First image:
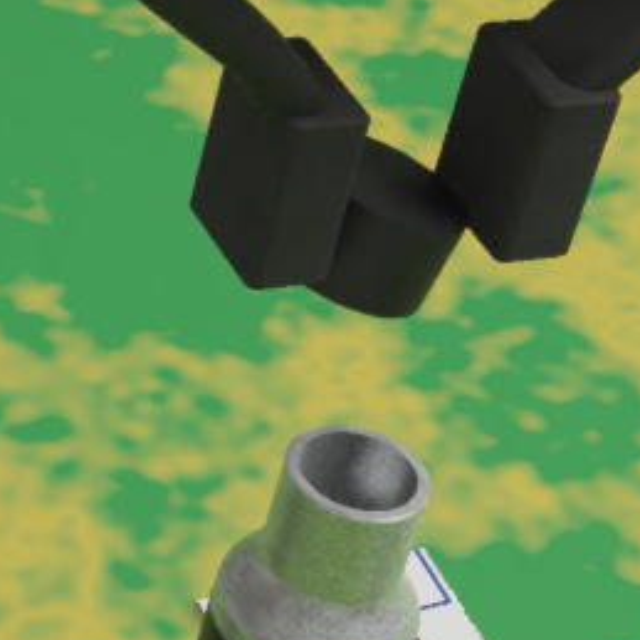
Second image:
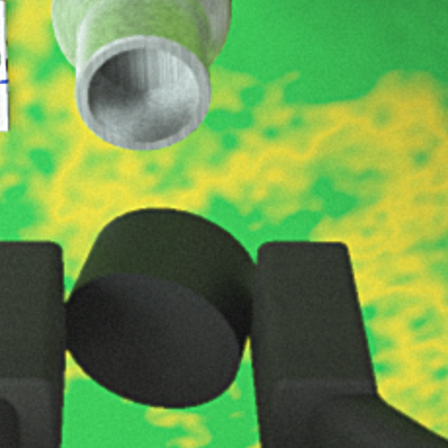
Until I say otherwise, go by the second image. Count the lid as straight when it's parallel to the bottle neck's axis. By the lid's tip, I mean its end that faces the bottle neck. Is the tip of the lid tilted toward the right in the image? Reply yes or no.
yes
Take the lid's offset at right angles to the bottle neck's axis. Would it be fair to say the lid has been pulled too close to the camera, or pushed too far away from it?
pushed
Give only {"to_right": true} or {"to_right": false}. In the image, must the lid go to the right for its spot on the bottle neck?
{"to_right": false}
